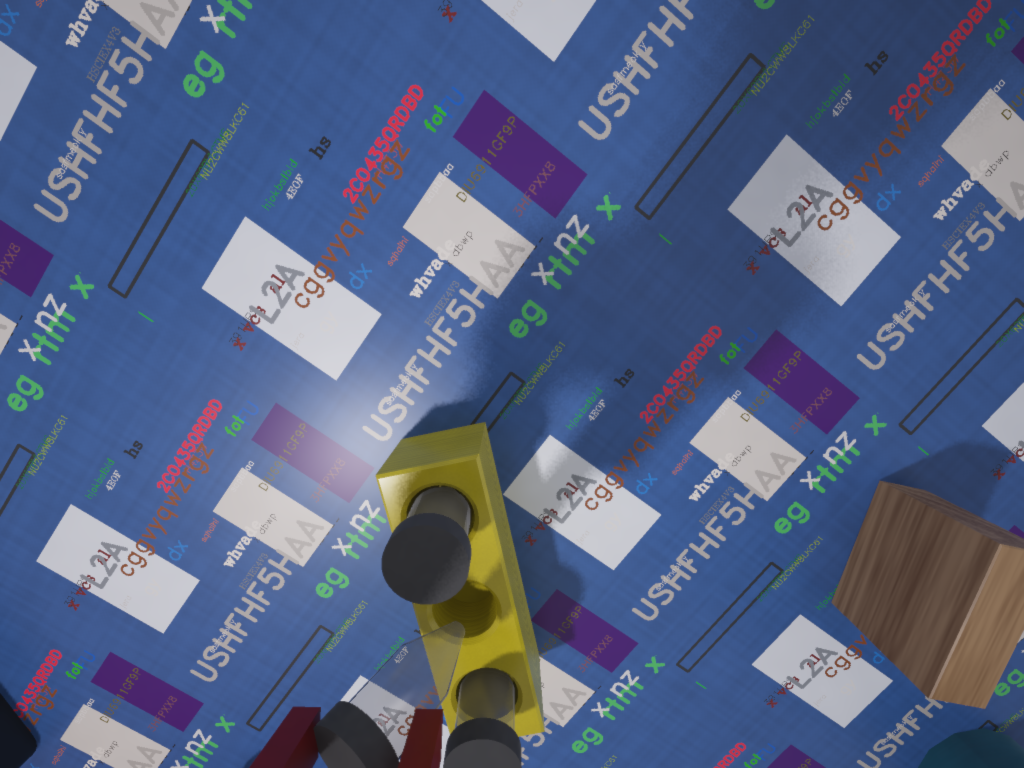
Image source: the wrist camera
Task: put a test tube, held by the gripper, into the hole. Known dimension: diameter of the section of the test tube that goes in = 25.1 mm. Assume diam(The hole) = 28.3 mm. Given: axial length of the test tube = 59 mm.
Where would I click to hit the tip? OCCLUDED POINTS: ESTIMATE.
x=459, y=627
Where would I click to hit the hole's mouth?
x=464, y=612
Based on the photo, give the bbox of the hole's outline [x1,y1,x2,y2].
[431, 583, 497, 641]
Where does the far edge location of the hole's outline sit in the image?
x=460, y=641
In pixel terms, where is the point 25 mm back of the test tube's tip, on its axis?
x=418, y=676
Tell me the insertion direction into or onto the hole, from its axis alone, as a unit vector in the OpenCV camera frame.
[-0.02, -0.20, 0.98]
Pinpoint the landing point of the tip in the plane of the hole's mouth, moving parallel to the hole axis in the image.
x=460, y=615
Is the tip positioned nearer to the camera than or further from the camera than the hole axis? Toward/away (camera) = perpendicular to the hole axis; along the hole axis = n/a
Further
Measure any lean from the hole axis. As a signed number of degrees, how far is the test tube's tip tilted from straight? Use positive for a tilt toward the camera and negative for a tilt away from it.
+16°
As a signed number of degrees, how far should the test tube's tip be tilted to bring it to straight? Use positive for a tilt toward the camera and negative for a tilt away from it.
-16°
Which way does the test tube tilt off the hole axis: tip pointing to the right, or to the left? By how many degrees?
Right, 30 degrees
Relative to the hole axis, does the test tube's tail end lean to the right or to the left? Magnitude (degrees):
Left, 30 degrees
